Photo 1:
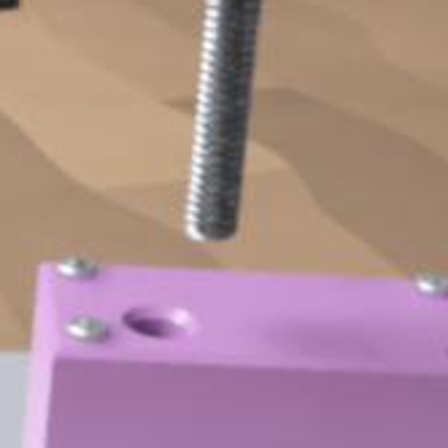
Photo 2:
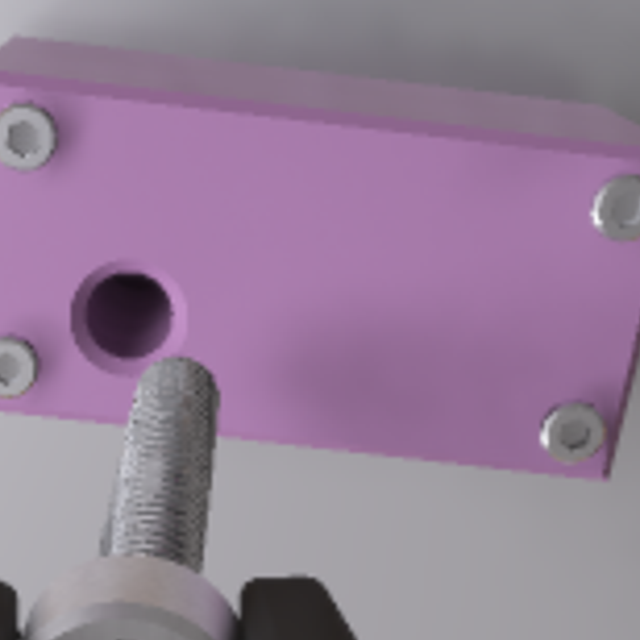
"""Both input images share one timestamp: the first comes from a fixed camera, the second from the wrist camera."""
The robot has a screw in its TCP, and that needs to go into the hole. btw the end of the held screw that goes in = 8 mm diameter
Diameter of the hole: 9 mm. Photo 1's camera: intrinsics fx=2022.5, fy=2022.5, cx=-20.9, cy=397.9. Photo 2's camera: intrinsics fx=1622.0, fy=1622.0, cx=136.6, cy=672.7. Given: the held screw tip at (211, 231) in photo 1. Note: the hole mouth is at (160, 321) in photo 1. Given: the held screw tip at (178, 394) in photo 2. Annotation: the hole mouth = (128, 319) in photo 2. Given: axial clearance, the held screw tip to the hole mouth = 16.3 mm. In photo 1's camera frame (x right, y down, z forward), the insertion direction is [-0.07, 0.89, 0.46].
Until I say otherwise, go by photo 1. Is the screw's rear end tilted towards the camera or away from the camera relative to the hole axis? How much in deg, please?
towards, 6°

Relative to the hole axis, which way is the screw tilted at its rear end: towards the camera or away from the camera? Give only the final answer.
towards

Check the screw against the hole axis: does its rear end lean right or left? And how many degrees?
left, 1°

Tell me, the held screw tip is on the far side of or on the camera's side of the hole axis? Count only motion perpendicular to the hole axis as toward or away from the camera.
camera's side

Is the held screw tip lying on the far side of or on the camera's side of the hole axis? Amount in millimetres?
camera's side, 1.5 mm
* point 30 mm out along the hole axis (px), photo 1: (182, 136)
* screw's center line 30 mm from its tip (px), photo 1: (230, 42)
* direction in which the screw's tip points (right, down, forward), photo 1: [-0.03, 0.84, 0.54]
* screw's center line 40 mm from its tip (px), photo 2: (143, 598)
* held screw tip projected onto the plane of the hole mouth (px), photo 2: (179, 349)
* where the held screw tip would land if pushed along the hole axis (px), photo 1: (198, 330)
